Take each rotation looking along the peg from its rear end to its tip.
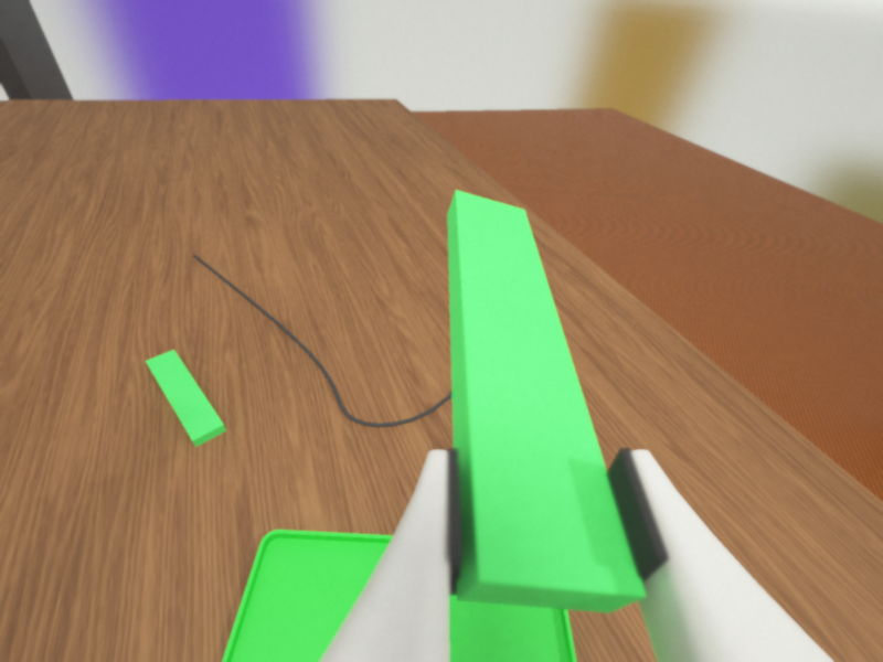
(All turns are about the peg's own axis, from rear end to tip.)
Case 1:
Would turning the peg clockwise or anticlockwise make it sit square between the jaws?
Anticlockwise
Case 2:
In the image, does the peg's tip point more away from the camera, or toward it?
Away
